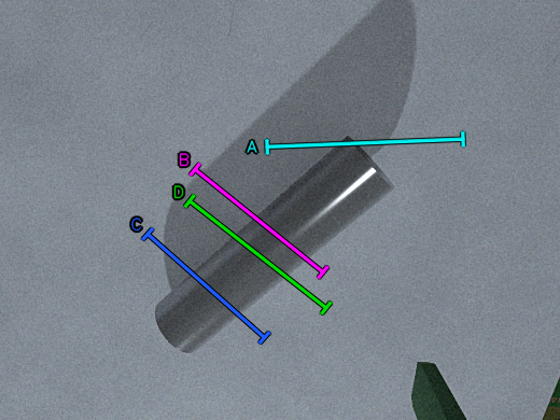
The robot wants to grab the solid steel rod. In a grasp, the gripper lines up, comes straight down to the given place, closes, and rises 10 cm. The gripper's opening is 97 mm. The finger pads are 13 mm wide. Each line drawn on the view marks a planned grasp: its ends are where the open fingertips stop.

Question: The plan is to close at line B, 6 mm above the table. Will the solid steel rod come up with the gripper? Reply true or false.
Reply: true
